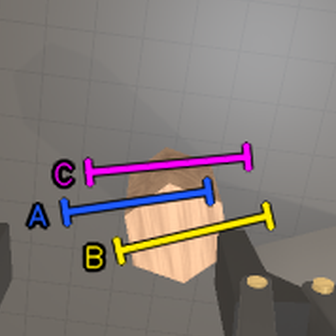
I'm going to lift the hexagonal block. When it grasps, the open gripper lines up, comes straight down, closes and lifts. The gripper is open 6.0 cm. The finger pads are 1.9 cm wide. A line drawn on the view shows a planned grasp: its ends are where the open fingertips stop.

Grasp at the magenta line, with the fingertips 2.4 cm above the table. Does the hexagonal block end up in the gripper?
No
